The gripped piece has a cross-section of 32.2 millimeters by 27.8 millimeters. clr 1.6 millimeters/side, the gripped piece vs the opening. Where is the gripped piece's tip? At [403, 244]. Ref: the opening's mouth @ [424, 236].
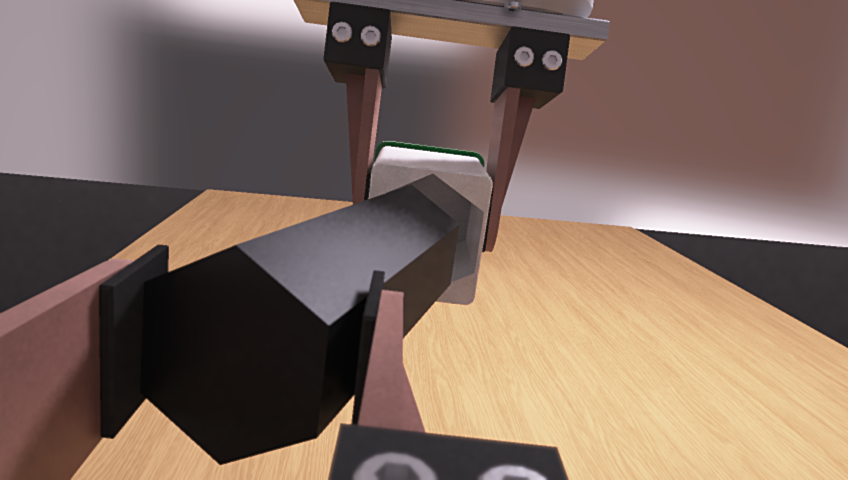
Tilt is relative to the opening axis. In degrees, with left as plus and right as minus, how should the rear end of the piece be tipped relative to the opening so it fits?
-15°
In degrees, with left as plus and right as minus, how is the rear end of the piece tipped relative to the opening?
+15°
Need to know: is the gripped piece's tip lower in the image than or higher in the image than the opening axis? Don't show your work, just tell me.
higher
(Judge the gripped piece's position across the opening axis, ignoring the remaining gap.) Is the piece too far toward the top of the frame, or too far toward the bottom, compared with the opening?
Too far toward the top
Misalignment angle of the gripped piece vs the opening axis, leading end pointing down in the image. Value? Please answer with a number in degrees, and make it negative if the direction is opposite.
+4
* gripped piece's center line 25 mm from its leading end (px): [372, 265]
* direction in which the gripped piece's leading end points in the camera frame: [0.25, -0.18, 0.95]
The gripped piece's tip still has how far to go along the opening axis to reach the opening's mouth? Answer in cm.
Can't tell exactly when looking along the axis: probably 0.20 to 2.10 cm. A look from the side would settle it.
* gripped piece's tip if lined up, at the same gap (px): [425, 247]
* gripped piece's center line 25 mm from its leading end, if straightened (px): [401, 274]
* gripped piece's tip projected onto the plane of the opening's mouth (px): [404, 233]
